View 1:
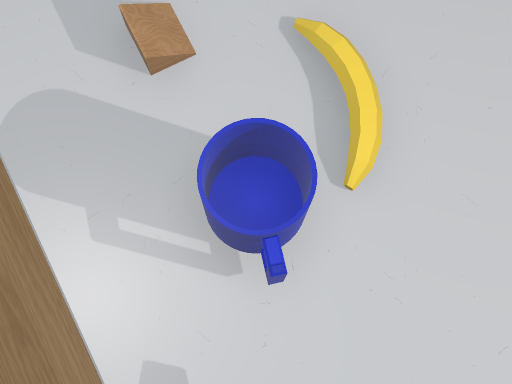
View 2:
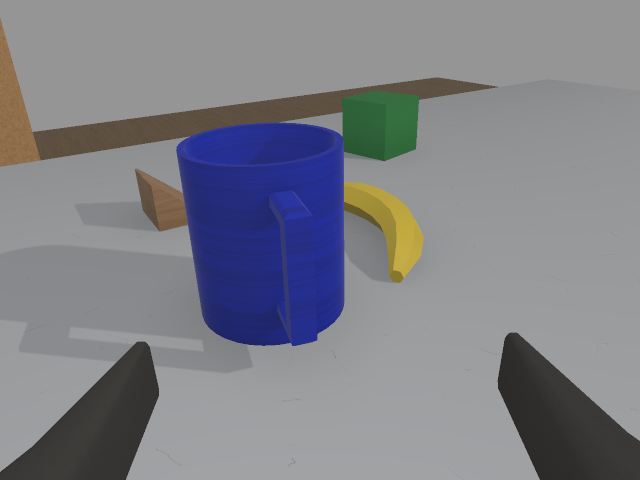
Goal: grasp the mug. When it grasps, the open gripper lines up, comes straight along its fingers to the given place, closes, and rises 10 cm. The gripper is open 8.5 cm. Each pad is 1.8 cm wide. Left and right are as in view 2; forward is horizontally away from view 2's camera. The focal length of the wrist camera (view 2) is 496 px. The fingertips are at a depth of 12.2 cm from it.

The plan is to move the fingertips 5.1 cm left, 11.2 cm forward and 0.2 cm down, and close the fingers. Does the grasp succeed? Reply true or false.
false

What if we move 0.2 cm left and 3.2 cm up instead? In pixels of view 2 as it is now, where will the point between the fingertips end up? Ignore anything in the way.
(315, 247)

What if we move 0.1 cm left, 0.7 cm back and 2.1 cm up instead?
(322, 308)
